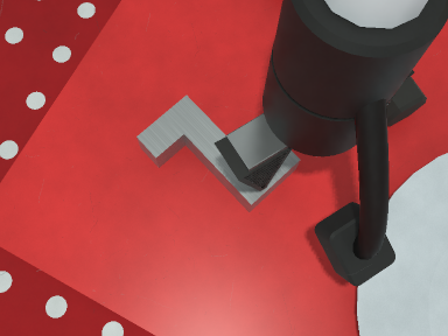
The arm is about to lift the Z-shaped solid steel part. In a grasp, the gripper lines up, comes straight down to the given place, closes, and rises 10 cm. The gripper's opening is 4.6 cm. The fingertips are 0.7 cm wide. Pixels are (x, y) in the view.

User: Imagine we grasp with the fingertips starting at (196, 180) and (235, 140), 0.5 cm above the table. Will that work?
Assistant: Yes.
